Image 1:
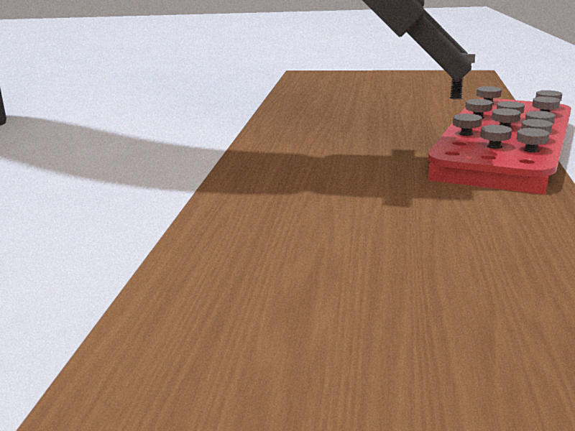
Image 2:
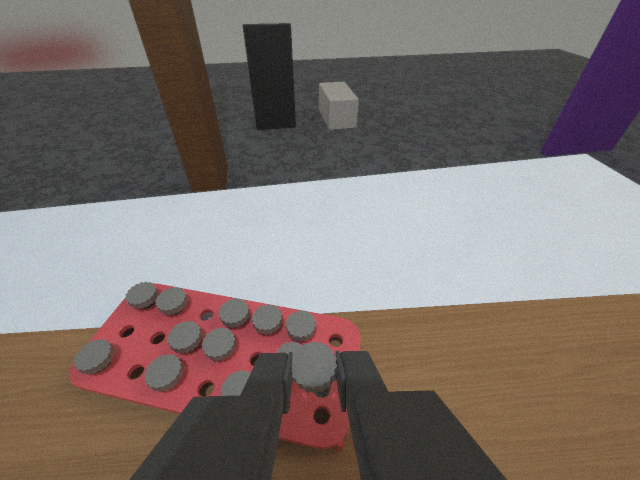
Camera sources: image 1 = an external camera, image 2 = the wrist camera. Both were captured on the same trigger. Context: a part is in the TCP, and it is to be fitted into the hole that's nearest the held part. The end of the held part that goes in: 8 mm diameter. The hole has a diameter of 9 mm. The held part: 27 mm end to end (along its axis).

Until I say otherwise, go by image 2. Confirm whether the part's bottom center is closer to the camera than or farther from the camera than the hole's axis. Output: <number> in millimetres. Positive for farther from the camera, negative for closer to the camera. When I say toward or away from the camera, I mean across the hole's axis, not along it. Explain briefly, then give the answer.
Image 2: bottom at (322, 389), hole at (321, 414)
Image 1: bottom at (456, 98), hole at (452, 153)
Let g be the gap along the axis, d the offset away from image 2's camera, and s the offset to the right in image 2
s ≈ 0.1 mm
In image 2 it looks 10.2 mm out along the axis: 0.3 g + 0.95 d = 10.2
In image 1 it looks 33.0 mm out along the axis: 0.95 g - 0.31 s = 33.0
Solving: g = 34.8 mm, d = -0.2 mm
Final answer: -0.2
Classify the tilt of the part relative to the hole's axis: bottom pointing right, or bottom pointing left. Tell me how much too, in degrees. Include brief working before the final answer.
Bottom at (322, 389)
20 mm back along its center line: (315, 370)
If it were straight, that would be at (322, 370)
The difference has a component of 7.1 px left
At about 2.4 px/mm, that's 7.1 / 2.4 = 3.0 mm
Its upper end leans asin(3.0 / 20) = 9° that way, so its bottom points right
Final answer: 9° right
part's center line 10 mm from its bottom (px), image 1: (457, 82)
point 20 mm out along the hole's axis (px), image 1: (454, 122)
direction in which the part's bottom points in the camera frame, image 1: [0.00, 0.97, 0.26]
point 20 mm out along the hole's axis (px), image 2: (321, 400)
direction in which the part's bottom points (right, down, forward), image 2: [0.14, 0.72, 0.68]
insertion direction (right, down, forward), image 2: [-0.01, 0.73, 0.68]
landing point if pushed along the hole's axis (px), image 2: (321, 415)
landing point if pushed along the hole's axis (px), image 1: (452, 153)
